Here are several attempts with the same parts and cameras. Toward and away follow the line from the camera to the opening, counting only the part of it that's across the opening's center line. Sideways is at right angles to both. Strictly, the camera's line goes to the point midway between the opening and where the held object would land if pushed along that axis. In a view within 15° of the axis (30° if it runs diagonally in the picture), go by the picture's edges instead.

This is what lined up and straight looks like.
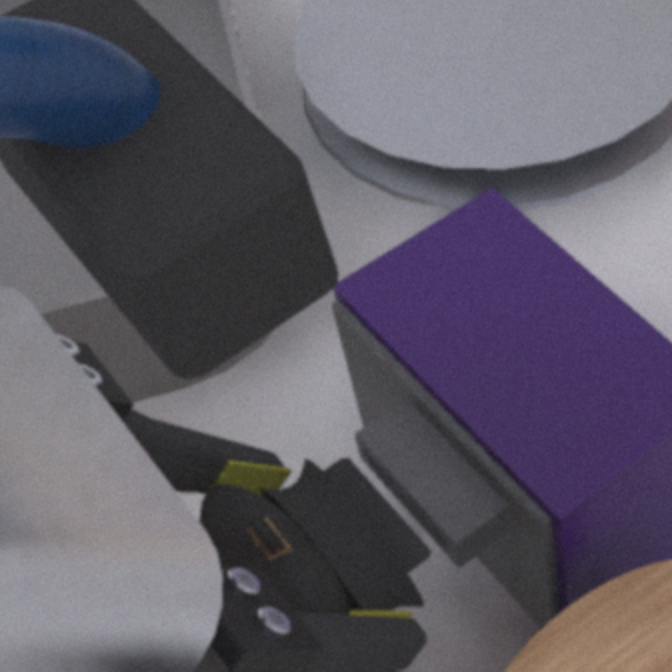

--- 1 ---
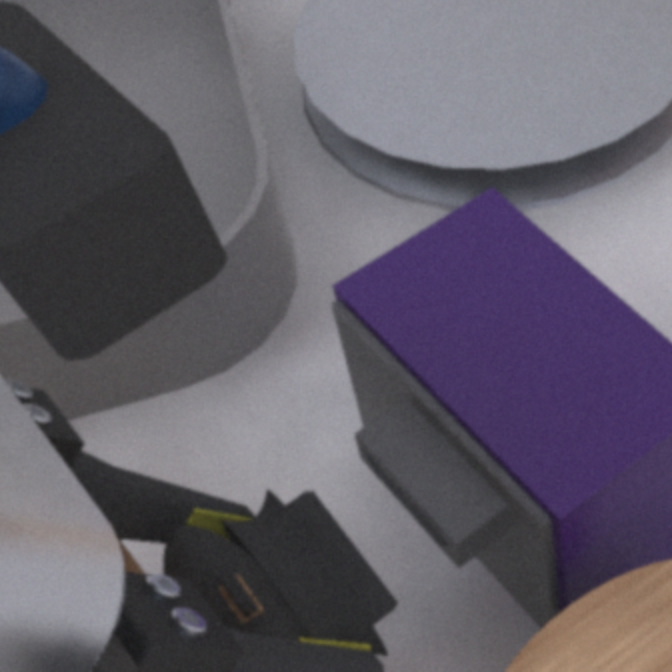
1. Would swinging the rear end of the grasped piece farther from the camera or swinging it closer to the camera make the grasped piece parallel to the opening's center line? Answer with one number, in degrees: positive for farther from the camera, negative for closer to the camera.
0
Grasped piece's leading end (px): (355,549)

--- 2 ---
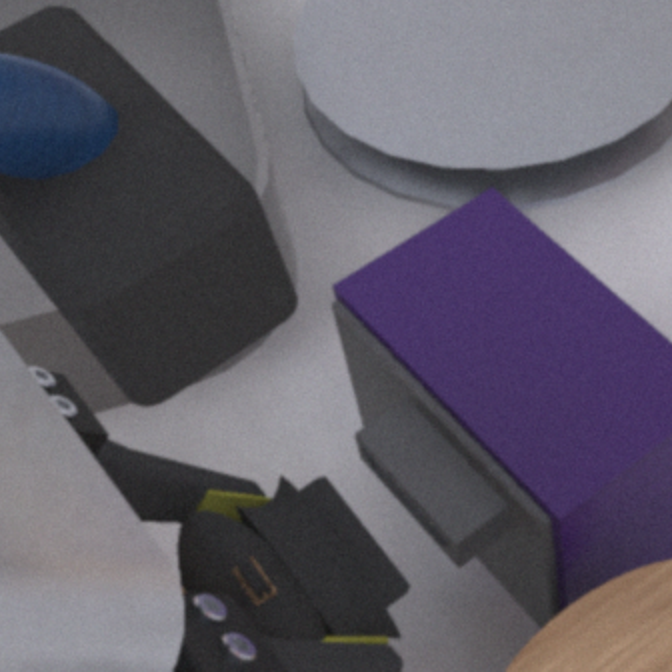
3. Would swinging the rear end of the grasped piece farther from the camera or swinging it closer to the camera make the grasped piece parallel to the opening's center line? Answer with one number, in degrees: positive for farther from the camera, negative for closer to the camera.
0
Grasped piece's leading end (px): (368,534)
